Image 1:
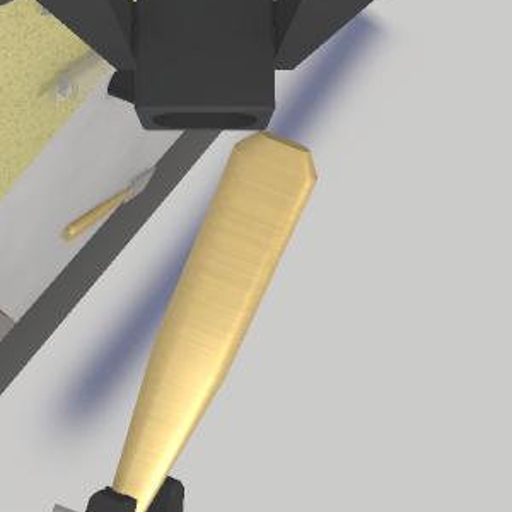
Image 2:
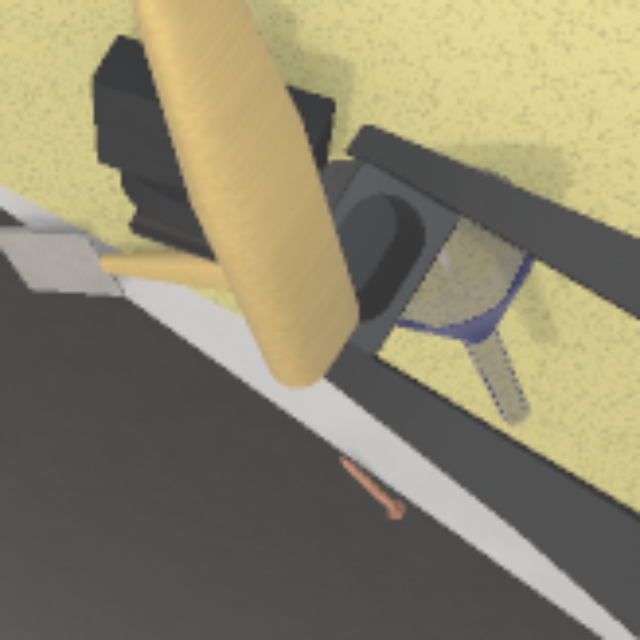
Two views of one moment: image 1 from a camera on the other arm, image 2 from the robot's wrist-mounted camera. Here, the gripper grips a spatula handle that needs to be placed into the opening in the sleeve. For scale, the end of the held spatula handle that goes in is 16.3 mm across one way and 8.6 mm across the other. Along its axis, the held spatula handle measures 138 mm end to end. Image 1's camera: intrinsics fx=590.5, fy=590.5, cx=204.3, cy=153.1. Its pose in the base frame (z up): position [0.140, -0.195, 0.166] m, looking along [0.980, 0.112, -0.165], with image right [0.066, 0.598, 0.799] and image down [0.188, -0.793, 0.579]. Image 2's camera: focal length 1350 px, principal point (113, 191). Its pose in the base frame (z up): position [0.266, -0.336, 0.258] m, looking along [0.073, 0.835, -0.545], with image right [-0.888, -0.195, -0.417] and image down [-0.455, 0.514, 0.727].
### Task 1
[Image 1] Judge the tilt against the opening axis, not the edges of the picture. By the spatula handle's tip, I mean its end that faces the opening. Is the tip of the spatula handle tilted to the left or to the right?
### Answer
The tip is tilted to the right.
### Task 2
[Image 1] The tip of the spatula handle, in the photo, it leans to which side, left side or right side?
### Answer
right
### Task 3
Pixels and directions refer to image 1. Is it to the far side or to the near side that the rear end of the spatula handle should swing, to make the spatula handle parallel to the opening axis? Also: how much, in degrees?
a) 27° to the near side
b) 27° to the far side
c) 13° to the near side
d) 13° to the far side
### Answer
a
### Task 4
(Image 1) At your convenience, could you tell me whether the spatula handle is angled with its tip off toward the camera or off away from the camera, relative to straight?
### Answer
Toward
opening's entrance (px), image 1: (204, 120)
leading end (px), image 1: (284, 141)
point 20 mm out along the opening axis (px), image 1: (204, 232)
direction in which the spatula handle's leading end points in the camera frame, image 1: [0.35, -0.89, -0.29]
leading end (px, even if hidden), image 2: (318, 348)
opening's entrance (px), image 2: (368, 258)
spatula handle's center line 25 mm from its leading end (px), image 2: (286, 265)
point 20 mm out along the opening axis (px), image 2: (383, 270)
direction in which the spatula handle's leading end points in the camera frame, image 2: [0.28, 0.51, 0.81]
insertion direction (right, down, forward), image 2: [0.09, -0.02, 1.00]
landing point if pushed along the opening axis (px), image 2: (316, 345)
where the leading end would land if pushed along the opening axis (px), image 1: (284, 120)
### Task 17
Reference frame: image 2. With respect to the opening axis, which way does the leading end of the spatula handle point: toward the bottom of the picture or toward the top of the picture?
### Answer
down
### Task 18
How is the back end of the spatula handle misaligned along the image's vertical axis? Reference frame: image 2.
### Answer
Tilted up
